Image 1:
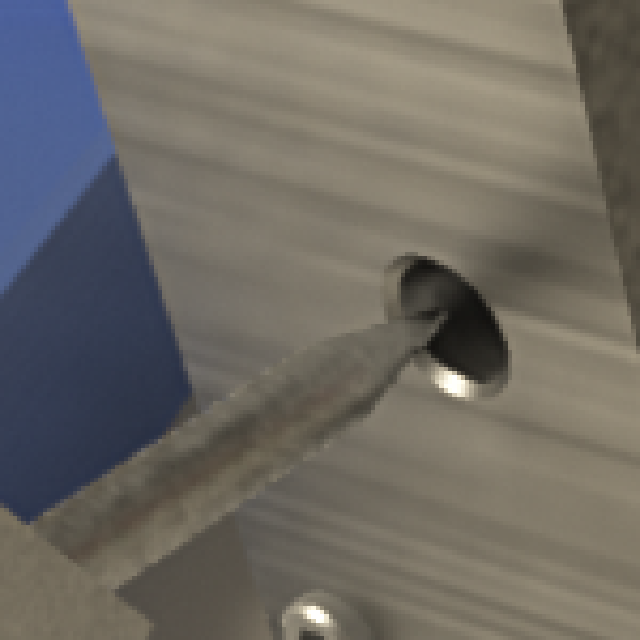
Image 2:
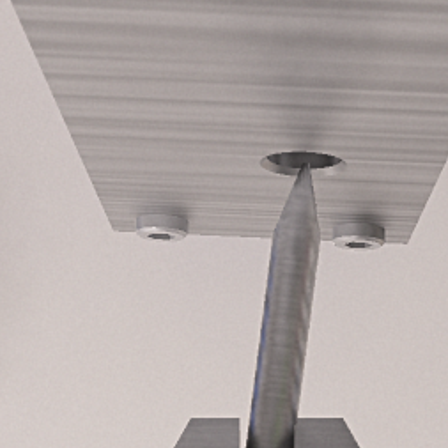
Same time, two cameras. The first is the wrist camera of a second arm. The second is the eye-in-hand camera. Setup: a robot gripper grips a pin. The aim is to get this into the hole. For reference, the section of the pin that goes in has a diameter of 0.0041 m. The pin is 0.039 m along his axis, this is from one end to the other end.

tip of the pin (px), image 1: (440, 313)
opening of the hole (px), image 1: (445, 328)
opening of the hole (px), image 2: (303, 164)
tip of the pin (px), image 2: (306, 163)
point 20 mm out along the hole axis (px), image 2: (293, 398)
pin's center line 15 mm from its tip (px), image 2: (283, 340)
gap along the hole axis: 0.2 mm
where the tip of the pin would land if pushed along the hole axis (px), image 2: (306, 161)
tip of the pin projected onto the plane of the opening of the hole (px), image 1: (443, 311)

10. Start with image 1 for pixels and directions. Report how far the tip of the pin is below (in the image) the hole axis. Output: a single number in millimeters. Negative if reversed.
-0.7

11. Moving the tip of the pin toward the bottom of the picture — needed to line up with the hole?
yes

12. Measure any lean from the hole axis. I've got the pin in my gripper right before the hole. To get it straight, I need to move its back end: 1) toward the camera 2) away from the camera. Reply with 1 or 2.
1

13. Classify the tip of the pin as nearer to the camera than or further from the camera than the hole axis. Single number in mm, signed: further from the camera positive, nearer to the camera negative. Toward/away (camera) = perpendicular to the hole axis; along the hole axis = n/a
-0.7
